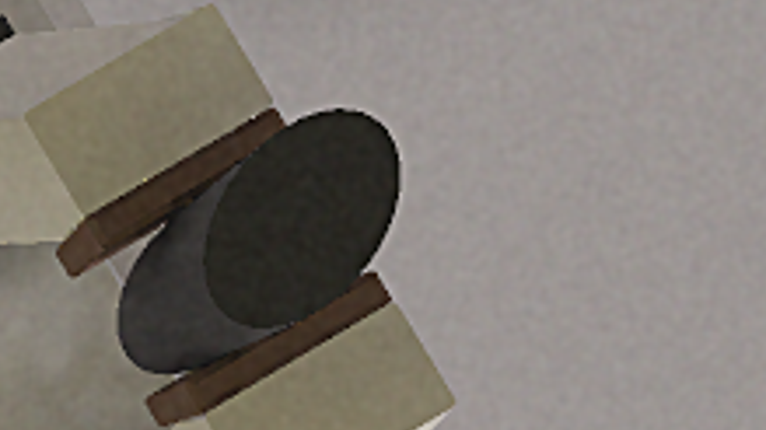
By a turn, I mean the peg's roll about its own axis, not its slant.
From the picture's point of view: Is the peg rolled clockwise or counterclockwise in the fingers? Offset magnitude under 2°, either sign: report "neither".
Counterclockwise
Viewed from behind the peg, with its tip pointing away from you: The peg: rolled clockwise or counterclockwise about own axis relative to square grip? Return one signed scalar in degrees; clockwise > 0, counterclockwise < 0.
+22
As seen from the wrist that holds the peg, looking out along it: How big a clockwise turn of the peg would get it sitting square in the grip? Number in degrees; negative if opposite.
-22
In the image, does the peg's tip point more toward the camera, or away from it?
Toward
